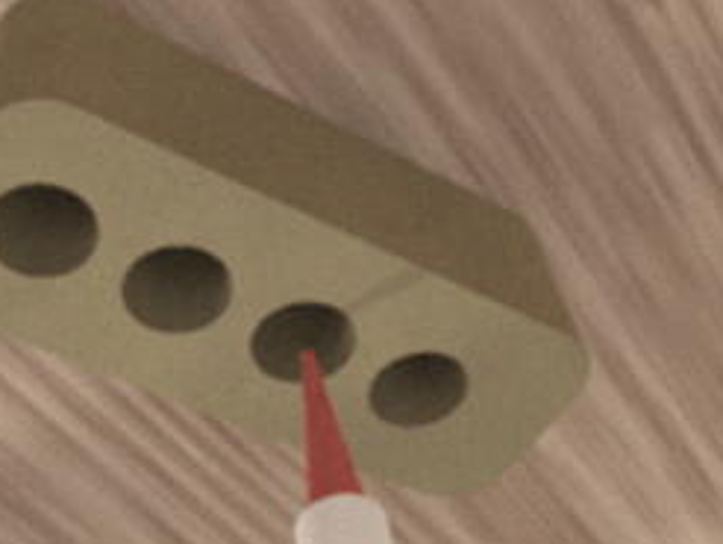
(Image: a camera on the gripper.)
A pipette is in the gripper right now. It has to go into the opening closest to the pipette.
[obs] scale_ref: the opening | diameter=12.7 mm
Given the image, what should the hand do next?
It's lined up and straight, so slide it straight in.
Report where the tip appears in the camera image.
x=307, y=353
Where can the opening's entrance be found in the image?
x=303, y=343
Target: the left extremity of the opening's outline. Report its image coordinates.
x=250, y=353
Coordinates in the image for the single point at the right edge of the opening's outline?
x=356, y=333
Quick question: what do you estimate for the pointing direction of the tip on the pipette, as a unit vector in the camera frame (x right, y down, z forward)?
[-0.10, -0.52, 0.85]
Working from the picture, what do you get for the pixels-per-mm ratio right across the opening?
8.5
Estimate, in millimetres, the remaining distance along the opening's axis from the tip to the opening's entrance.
3.6 mm
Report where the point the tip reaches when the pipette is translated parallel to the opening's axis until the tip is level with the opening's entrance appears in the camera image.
x=303, y=333
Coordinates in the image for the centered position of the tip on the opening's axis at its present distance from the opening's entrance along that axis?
x=307, y=364
